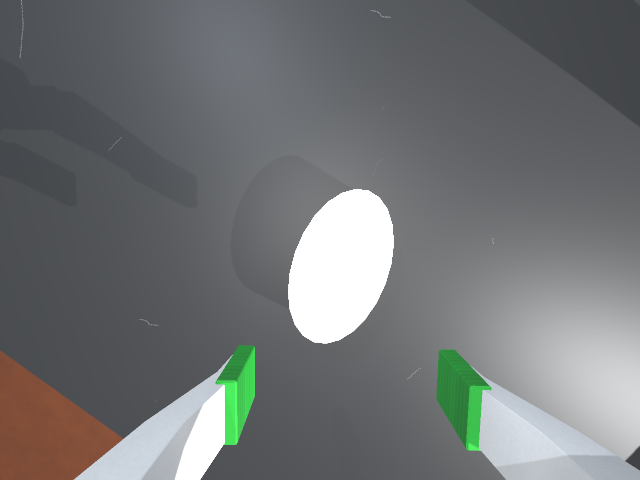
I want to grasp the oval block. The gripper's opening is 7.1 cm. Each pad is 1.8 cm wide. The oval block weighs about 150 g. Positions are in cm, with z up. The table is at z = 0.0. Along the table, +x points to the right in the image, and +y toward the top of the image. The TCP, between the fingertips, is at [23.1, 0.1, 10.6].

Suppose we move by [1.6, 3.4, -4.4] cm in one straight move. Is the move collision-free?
Yes.

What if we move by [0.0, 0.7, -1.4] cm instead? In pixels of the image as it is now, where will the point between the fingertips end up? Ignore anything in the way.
[343, 339]

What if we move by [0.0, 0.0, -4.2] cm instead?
[340, 330]

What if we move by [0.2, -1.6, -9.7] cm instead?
[338, 322]

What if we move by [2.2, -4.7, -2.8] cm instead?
[384, 434]

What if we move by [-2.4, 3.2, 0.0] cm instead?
[283, 291]

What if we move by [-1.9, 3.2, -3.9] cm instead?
[303, 272]

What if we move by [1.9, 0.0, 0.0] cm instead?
[393, 373]
